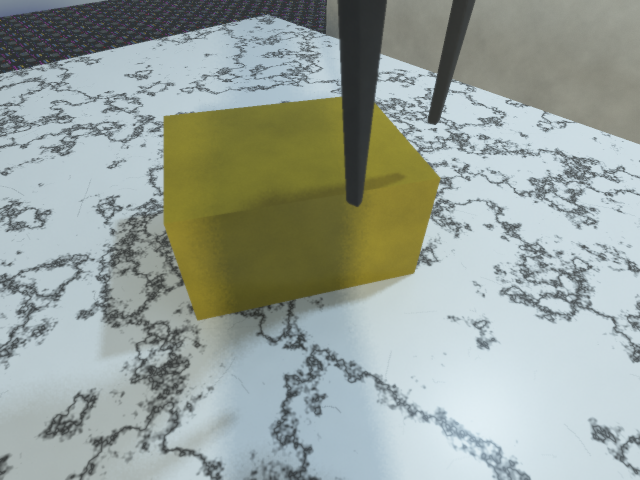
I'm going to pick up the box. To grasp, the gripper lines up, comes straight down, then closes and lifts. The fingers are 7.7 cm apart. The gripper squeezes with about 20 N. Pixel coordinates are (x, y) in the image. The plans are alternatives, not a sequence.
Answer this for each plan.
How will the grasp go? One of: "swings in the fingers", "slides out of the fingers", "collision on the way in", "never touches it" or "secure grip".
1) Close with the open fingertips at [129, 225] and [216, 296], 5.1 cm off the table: slides out of the fingers
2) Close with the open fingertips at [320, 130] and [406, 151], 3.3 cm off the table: never touches it
